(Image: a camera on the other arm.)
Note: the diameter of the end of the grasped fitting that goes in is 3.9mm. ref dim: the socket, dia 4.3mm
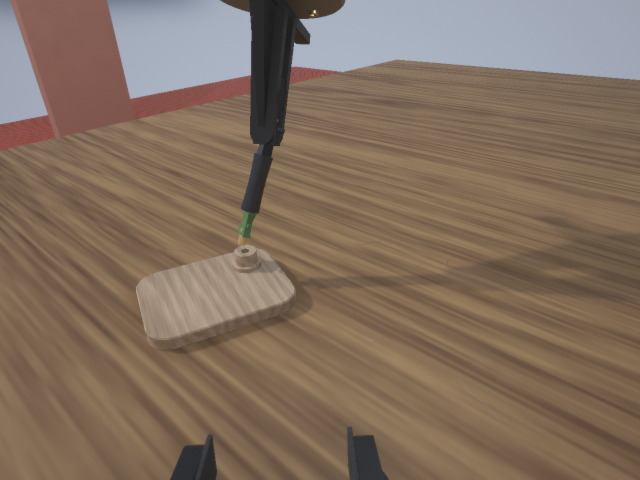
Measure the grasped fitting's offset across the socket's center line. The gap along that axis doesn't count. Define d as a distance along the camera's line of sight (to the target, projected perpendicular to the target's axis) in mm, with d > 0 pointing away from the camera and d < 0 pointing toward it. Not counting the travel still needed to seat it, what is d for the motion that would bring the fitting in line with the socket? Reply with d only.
3
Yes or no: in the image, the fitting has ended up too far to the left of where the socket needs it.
Yes
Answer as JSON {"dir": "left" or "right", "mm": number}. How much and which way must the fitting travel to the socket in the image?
{"dir": "right", "mm": 2}
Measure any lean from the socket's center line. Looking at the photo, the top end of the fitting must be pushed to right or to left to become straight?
left
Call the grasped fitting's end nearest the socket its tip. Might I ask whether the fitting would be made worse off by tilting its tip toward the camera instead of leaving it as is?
Yes
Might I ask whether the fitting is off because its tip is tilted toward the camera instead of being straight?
Yes
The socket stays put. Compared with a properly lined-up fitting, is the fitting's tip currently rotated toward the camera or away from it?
The tip is rotated 11° toward the camera.
